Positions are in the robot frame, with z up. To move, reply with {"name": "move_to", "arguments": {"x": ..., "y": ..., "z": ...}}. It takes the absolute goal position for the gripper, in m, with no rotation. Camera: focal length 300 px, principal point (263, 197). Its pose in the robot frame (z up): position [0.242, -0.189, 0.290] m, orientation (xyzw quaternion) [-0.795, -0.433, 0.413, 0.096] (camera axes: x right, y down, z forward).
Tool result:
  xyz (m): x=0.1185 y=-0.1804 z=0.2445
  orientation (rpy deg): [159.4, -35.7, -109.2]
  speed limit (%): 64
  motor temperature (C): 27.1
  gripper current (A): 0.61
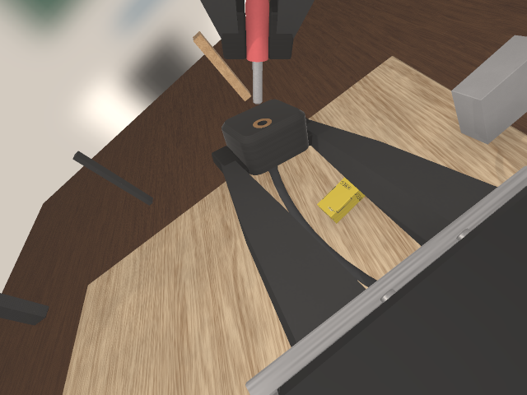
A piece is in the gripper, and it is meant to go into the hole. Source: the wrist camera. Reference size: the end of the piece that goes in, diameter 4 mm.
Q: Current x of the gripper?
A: 0.1185 m
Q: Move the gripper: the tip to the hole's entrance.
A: {"name": "move_to", "arguments": {"x": 0.1214, "y": -0.1843, "z": 0.2372}}
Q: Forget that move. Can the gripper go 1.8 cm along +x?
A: {"name": "move_to", "arguments": {"x": 0.1365, "y": -0.1804, "z": 0.2445}}
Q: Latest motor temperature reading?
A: 27.1 C
